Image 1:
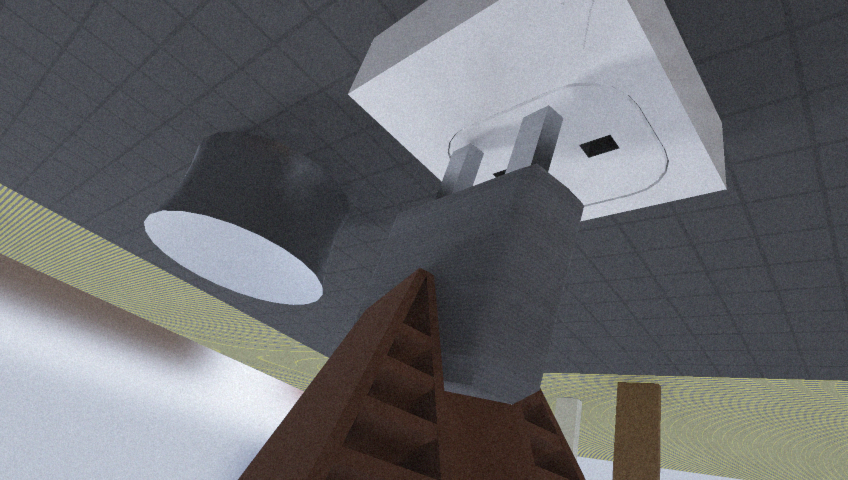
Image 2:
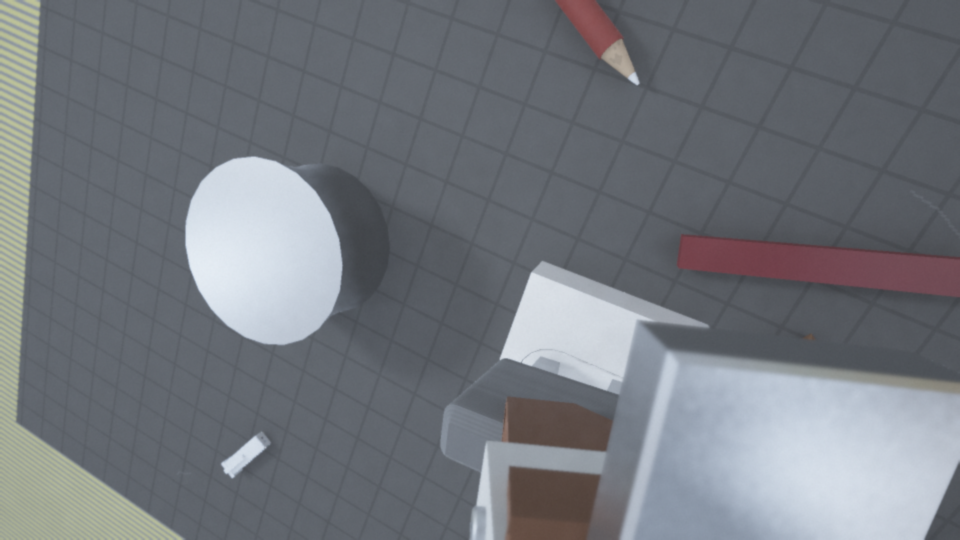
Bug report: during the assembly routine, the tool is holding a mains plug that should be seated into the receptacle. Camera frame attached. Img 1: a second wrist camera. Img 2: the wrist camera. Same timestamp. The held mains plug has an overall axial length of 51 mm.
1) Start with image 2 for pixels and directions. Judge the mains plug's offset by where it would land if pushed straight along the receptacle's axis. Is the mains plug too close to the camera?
Yes.
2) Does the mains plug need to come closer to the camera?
No.
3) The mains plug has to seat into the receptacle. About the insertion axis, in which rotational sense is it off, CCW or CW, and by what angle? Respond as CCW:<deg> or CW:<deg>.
CCW:10
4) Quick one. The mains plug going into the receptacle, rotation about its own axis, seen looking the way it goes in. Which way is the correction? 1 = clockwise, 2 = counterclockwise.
1
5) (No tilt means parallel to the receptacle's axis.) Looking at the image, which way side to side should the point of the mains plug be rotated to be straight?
Left
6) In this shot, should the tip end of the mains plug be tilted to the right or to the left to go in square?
It should be tilted to the left.
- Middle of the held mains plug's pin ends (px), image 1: (502, 134)
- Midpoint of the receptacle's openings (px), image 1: (550, 162)
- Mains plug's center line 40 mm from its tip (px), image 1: (440, 319)
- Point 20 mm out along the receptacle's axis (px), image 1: (538, 238)
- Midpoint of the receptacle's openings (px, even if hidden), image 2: (575, 413)
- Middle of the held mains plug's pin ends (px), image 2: (584, 375)
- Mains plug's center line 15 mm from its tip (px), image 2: (571, 397)
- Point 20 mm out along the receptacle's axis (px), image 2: (567, 448)
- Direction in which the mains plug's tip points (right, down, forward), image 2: [0.44, -0.18, 0.88]
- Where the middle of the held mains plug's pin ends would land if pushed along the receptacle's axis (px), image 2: (585, 370)
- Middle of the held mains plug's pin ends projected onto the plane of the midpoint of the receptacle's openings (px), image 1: (505, 121)
